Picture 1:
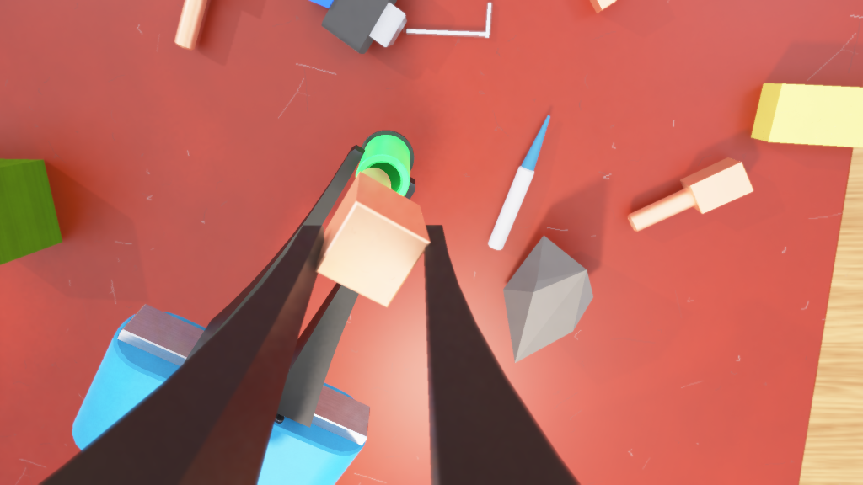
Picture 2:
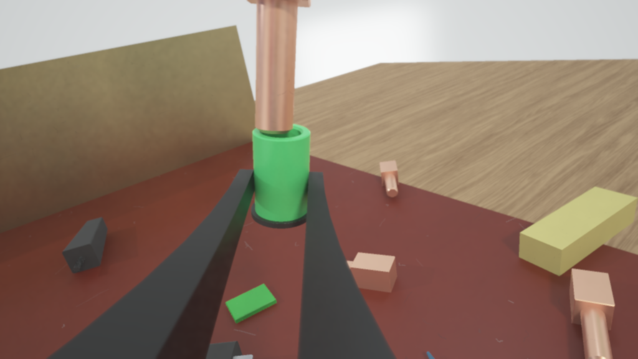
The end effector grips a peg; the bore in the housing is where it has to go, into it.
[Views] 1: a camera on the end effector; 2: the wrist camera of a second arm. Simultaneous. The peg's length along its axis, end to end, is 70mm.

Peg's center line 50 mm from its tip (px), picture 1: (372, 229)
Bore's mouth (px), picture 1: (382, 180)
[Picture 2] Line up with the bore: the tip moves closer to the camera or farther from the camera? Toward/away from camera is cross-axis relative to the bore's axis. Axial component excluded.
Farther
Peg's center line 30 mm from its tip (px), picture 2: (276, 34)
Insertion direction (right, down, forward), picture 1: [-0.02, -0.42, 0.91]
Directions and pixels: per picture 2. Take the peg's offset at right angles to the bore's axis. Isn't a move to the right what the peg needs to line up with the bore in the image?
Yes
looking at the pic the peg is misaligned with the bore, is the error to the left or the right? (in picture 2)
to the left
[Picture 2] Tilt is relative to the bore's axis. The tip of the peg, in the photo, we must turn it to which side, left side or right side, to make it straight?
right
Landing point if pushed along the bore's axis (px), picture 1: (373, 183)
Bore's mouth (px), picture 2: (281, 130)
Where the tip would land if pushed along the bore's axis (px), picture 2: (274, 132)
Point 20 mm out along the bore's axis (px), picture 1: (378, 200)
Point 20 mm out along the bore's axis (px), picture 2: (281, 70)
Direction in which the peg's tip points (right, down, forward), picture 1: [-0.10, -0.35, 0.93]
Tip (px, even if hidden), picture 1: (373, 183)
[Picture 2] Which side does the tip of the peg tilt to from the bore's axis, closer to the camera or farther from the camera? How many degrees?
Closer, 6 degrees
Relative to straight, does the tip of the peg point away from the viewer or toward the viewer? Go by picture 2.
toward
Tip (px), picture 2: (274, 130)
